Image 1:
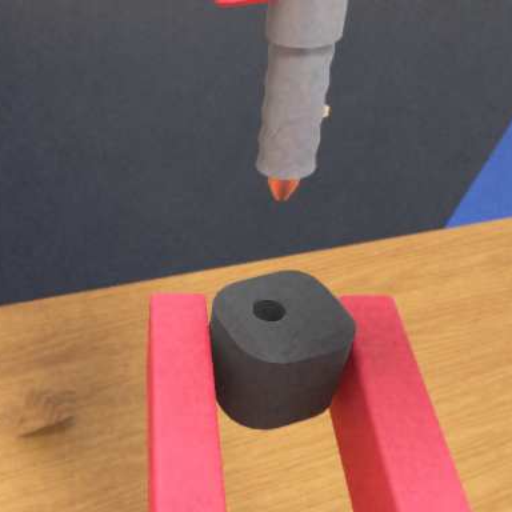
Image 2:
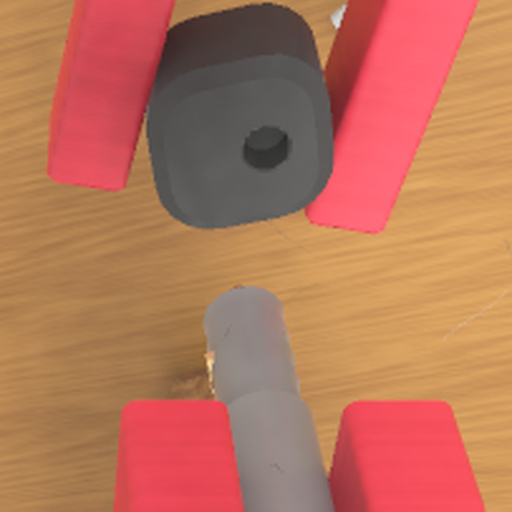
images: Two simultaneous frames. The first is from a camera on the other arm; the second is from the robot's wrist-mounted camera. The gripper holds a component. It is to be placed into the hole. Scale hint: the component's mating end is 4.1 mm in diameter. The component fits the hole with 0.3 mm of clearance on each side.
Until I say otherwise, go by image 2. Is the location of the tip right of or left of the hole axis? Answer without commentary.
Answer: left
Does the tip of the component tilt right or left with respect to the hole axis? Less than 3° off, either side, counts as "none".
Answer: none
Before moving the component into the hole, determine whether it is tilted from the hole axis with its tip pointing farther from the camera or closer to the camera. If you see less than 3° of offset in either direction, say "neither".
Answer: closer
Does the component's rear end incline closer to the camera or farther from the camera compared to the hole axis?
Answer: farther
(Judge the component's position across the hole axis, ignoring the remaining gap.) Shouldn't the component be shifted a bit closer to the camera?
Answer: Yes
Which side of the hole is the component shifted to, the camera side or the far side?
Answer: The far side, 9.1 mm.
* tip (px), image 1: (281, 197)
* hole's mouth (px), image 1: (269, 309)
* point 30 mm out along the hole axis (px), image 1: (315, 113)
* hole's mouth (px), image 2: (266, 149)
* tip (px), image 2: (238, 292)
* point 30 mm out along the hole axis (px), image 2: (290, 296)
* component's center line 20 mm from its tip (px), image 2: (260, 413)
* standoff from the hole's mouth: 12.0 mm
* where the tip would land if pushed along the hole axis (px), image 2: (232, 236)
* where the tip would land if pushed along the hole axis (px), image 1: (266, 264)
